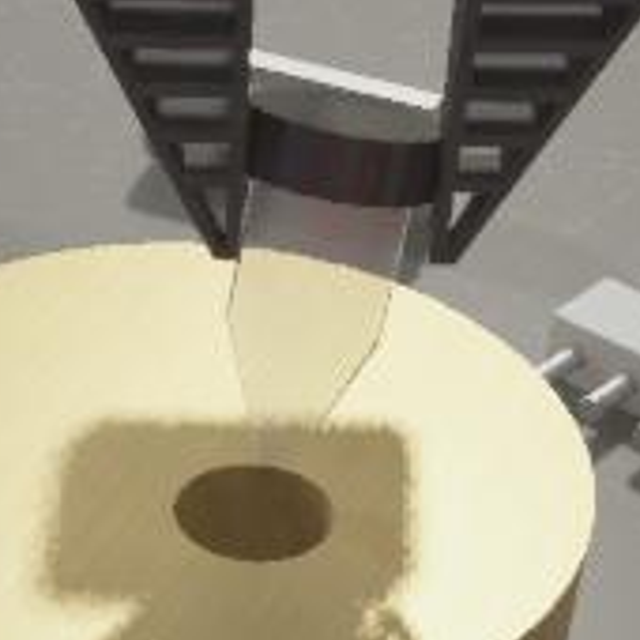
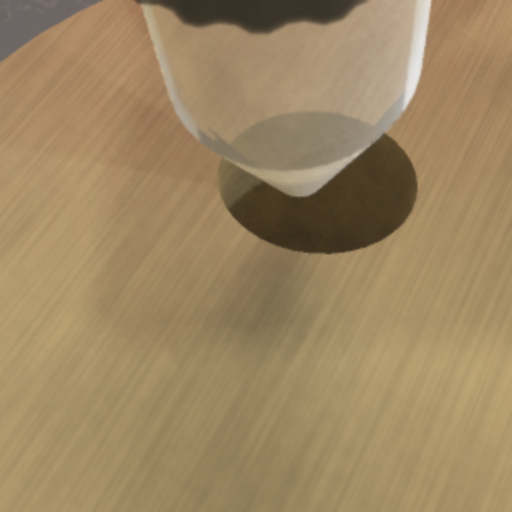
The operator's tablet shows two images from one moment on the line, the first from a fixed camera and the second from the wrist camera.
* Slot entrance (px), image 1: (253, 511)
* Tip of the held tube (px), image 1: (274, 458)
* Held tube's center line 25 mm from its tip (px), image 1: (307, 303)
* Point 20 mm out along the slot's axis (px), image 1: (263, 405)
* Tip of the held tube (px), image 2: (300, 173)
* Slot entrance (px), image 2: (317, 178)
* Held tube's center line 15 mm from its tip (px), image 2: (294, 97)
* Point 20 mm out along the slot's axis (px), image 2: (336, 39)
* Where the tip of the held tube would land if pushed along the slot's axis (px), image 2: (295, 211)
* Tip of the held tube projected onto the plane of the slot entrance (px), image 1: (271, 490)

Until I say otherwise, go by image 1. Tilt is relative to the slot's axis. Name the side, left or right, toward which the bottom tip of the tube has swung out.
left

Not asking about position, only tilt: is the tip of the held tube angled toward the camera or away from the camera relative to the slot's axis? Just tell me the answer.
Toward

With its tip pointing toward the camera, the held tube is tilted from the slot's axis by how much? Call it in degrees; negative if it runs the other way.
17

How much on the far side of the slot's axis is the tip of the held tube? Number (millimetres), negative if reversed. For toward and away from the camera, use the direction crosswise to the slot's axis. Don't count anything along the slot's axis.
6

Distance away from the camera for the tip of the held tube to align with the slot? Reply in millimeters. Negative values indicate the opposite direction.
-6
